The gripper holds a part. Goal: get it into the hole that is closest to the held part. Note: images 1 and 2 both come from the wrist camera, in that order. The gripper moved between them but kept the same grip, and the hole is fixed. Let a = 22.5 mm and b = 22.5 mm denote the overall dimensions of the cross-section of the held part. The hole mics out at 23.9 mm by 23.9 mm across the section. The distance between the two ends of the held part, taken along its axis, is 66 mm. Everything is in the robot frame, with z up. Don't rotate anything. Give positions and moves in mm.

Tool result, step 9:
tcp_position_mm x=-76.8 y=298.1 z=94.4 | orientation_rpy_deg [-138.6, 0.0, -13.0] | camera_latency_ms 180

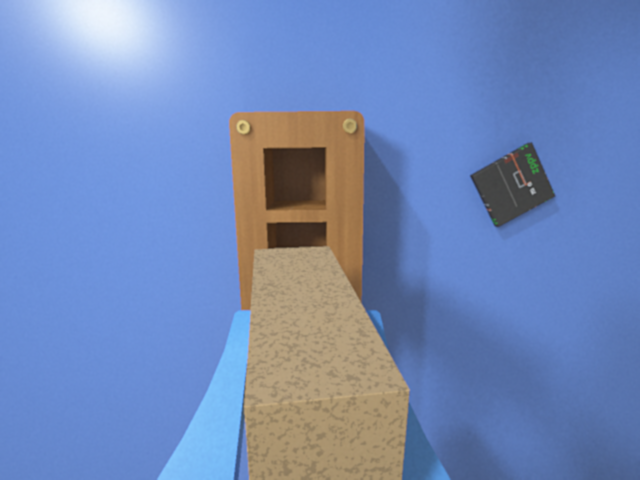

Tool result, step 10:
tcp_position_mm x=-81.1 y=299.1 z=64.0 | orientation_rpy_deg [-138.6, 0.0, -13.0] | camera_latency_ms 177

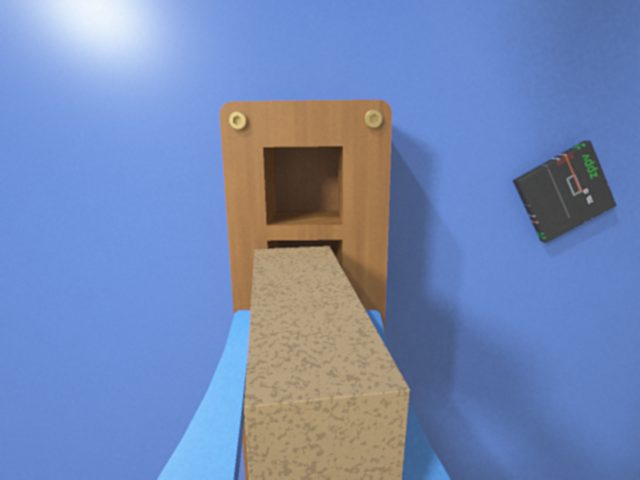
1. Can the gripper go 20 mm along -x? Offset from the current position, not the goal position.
x=-20.0 y=0.0 z=0.0
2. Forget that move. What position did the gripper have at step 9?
x=-76.8 y=298.1 z=94.4
